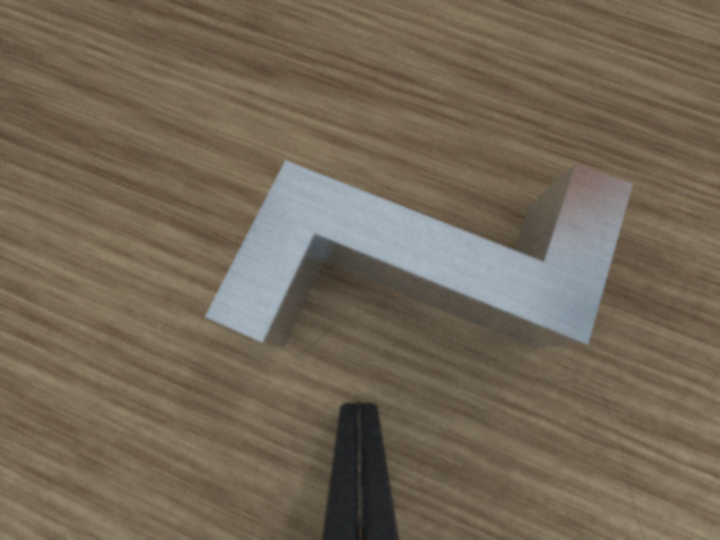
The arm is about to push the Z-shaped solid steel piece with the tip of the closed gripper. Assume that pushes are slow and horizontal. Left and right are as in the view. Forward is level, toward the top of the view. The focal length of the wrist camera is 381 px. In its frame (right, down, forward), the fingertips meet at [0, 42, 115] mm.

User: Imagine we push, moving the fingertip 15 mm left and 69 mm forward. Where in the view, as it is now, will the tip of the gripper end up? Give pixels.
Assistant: [315, 195]

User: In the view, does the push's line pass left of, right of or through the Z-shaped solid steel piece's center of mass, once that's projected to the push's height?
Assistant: Left of it

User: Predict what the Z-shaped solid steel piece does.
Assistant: It slides, and turns clockwise by about 25° (seen from above).
